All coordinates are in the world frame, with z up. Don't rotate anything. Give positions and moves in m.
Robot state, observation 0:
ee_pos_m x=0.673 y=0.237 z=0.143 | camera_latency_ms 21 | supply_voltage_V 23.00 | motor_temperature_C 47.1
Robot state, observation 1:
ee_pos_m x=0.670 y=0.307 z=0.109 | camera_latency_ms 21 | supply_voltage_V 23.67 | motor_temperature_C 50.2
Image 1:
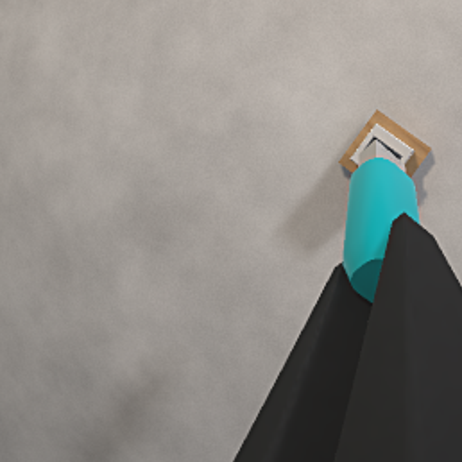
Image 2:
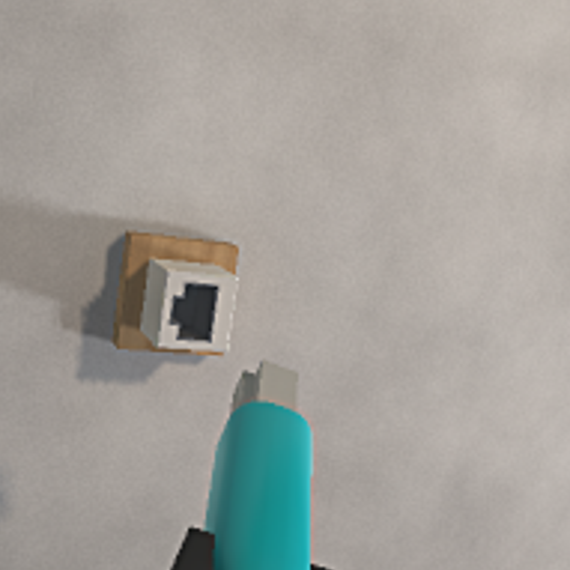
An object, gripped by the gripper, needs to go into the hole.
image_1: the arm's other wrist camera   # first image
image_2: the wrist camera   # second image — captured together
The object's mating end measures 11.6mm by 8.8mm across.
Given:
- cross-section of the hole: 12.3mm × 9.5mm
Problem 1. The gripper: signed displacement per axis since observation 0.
x=-0.003 y=0.070 z=-0.034

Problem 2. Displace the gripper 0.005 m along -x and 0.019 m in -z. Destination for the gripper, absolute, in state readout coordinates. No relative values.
x=0.665 y=0.307 z=0.090
